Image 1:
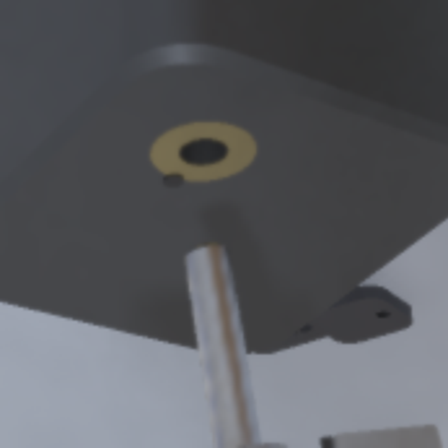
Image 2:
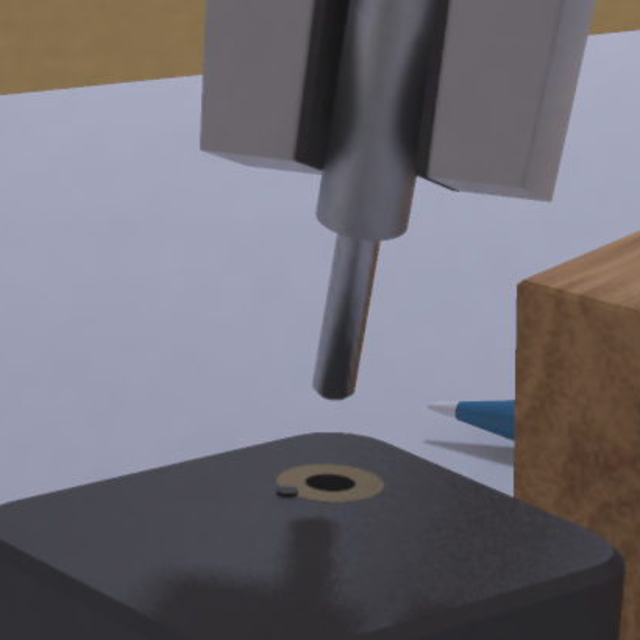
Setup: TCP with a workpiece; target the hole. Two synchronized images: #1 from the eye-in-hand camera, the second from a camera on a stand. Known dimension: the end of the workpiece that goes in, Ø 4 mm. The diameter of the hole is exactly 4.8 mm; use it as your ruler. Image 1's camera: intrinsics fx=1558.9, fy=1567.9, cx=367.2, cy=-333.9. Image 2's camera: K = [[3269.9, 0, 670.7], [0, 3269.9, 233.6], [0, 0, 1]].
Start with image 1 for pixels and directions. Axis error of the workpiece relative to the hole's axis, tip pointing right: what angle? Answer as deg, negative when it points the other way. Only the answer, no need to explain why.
-8

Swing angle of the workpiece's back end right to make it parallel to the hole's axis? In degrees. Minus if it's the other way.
-8

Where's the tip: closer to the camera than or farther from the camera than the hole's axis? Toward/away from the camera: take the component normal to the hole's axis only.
Farther

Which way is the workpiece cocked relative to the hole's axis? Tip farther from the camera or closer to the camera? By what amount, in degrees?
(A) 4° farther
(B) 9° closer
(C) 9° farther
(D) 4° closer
B

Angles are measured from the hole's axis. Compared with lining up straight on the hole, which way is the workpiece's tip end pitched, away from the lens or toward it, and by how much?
Toward the lens, 9°

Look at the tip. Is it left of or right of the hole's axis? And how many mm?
0 mm
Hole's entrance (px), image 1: (203, 151)
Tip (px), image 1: (205, 248)
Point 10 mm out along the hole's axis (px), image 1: (206, 251)
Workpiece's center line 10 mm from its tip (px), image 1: (224, 362)
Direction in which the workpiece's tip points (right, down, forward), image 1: [-0.23, -0.75, 0.62]
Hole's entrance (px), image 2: (330, 483)
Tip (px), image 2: (332, 393)
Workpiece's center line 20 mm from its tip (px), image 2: (365, 199)
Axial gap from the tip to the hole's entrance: 9 mm
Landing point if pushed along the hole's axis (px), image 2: (326, 486)
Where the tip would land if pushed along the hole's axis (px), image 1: (203, 157)
